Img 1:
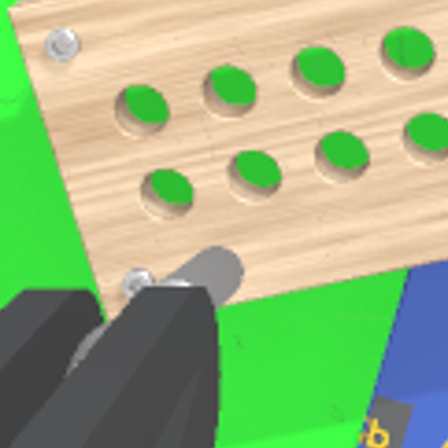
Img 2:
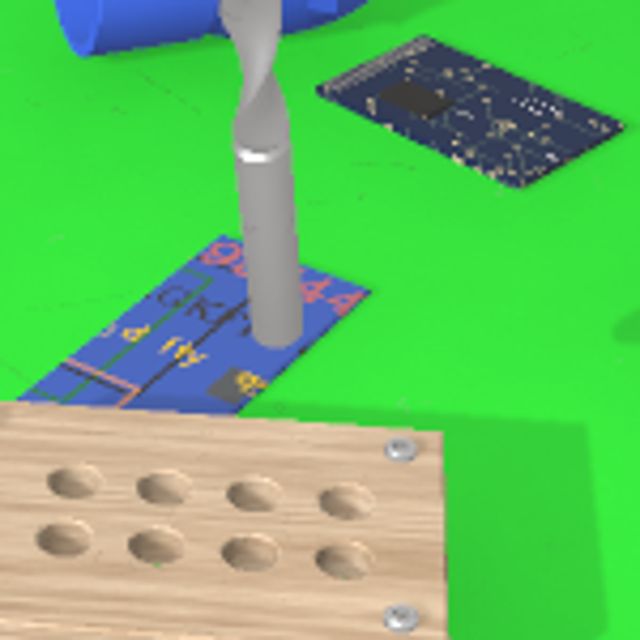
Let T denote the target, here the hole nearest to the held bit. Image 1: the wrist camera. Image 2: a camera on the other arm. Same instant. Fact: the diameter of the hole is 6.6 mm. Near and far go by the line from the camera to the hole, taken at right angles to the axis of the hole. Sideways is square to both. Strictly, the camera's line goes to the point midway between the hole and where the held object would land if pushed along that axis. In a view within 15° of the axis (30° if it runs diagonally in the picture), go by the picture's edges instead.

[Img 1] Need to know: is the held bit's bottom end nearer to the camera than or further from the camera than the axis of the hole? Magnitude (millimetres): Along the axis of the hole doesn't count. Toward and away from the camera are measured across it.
3.2 mm further
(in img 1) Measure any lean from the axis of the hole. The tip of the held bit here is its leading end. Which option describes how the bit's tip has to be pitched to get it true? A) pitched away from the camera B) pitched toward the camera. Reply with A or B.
B
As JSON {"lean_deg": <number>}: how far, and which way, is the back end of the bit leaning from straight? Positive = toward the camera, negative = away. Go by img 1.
{"lean_deg": 15.7}
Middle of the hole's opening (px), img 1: (253, 177)
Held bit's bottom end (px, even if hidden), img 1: (217, 272)
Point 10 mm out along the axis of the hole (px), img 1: (235, 206)
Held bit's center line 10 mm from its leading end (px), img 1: (203, 284)
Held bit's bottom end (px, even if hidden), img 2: (278, 332)
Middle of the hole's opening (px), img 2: (255, 494)
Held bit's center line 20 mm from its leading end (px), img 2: (267, 202)
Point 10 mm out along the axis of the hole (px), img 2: (262, 426)
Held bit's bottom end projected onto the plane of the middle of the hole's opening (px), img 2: (263, 476)
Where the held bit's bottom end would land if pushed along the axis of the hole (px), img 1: (254, 205)
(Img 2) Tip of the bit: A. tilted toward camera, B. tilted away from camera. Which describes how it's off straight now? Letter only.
B
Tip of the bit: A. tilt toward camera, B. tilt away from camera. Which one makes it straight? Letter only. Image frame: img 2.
A
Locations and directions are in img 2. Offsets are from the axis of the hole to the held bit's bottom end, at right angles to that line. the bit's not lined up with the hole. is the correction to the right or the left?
to the left
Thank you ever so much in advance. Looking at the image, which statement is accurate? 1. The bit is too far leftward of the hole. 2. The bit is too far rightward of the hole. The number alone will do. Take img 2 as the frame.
2
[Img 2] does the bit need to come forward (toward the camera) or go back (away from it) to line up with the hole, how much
forward, 3.7 mm
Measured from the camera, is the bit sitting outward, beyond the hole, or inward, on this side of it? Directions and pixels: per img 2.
Outward
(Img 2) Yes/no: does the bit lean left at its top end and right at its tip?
yes
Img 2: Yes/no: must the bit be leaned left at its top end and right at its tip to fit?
no
